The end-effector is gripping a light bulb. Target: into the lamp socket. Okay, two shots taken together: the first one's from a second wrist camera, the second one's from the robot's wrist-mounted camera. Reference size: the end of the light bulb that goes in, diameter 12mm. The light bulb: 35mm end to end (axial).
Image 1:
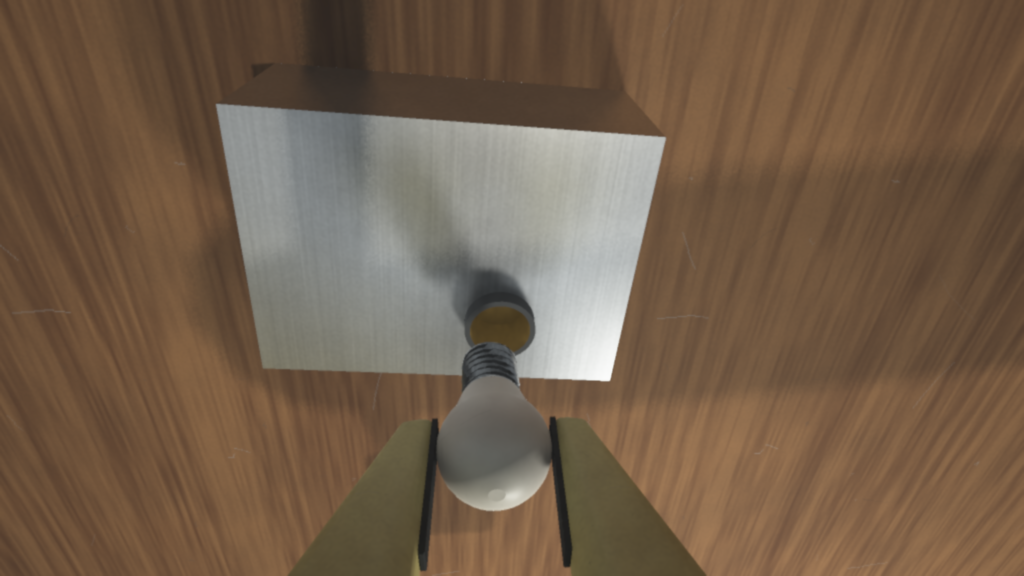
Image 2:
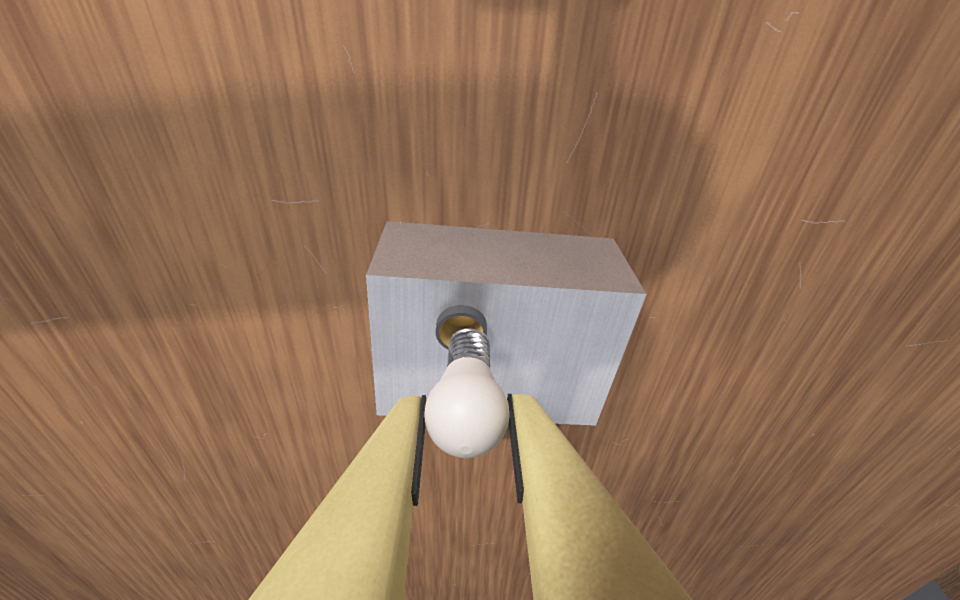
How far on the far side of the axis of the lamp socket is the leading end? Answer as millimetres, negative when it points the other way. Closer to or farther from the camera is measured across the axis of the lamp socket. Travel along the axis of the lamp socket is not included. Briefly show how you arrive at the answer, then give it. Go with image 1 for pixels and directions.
Image 1: leading end at (489, 362), lamp socket at (500, 331)
Image 2: leading end at (469, 342), lamp socket at (461, 333)
Let g be the gap along the axis, d the offset away from image 1's camera, and s the offset to the right in image 1
s ≈ -2.7 mm
In image 1 it looks 6.6 mm out along the axis: 0.59 g + 0.8 d + 0.01 s = 6.6
In image 2 it looks 2.6 mm out along the axis: 0.64 g - 0.77 d + 0.05 s = 2.6
Solving: g = 7.5 mm, d = 2.7 mm
So: 2.7
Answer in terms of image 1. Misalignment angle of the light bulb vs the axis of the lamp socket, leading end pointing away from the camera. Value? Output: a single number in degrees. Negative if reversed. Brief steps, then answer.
If it were straight, the light bulb would be seen about 39° from end-on
It's seen about 38° from end-on
Its rear end leans 39 - 38 = 1° closer to the camera, so its leading end points farther from the camera
So: 1
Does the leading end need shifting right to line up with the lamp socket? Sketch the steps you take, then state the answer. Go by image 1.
Leading end at (489, 362), lamp socket at (500, 331)
Gap along the axis ≈ 7.6 mm
Pushed straight in, it lands at (488, 341)
Its miss has a component of 11.8 px left
Scale that way ≈ 4.43 px/mm
Offset = 11.8 / 4.43 = 2.7 mm
So: yes
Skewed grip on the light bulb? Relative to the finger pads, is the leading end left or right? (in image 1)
left
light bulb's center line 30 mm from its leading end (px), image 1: (495, 470)
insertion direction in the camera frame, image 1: [-0.05, -0.53, 0.85]
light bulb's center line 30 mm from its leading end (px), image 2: (466, 430)
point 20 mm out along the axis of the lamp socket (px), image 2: (459, 380)
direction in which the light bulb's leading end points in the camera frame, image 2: [0.00, -0.60, 0.80]
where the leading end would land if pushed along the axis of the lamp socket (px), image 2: (469, 326)
